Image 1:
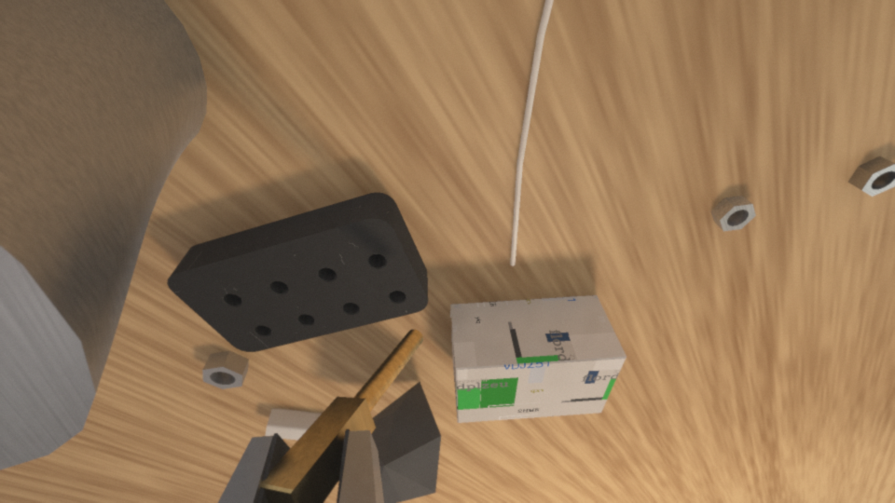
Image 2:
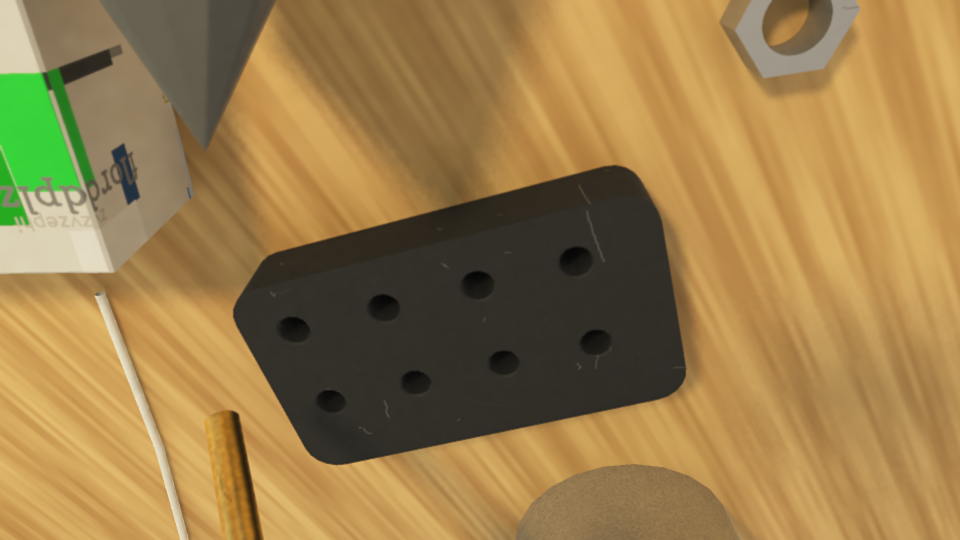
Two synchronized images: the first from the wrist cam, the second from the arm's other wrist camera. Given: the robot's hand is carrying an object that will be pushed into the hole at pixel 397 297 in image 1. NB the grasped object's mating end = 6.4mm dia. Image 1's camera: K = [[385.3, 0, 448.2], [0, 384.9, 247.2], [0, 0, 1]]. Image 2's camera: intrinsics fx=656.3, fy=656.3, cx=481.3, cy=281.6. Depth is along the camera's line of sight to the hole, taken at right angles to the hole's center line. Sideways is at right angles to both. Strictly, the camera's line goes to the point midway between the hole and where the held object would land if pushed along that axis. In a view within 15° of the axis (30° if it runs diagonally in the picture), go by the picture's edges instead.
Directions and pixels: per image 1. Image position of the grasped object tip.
(415, 336)
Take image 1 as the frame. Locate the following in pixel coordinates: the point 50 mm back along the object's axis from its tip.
(331, 442)
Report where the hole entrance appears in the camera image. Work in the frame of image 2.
(294, 330)
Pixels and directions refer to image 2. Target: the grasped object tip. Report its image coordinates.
(222, 420)
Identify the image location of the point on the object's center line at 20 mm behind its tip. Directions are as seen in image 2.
(238, 514)
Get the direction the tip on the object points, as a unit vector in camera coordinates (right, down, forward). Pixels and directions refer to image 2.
[-0.39, -0.70, 0.61]
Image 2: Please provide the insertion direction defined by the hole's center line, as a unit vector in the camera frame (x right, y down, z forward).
[0.01, -0.50, 0.87]
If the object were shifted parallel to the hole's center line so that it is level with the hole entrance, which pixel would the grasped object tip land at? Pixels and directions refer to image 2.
(260, 346)
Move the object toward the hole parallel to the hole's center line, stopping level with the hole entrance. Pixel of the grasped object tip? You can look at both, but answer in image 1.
(415, 289)
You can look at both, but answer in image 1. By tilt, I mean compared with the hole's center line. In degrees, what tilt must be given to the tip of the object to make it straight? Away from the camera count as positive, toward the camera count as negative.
-17°
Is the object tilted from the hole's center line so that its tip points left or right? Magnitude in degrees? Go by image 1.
Right, 25 degrees
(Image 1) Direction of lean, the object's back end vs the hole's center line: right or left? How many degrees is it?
Left, 25 degrees
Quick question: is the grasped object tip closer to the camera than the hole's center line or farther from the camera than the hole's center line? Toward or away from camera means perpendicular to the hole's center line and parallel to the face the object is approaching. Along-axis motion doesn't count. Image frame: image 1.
Closer
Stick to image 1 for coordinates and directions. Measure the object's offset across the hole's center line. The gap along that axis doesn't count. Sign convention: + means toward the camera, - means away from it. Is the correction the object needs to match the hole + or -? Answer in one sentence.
The correction is -.
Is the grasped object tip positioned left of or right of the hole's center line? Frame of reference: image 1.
Right
